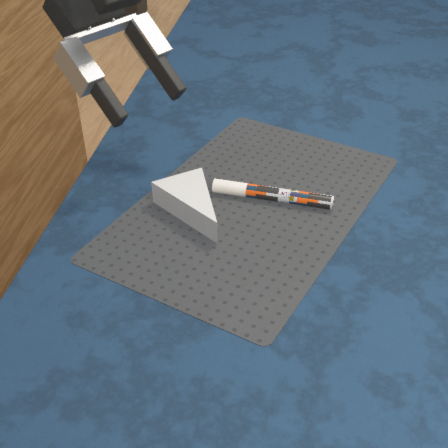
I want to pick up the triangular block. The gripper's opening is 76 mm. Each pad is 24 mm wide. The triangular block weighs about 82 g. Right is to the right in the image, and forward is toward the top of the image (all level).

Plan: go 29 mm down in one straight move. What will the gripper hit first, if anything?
Nothing
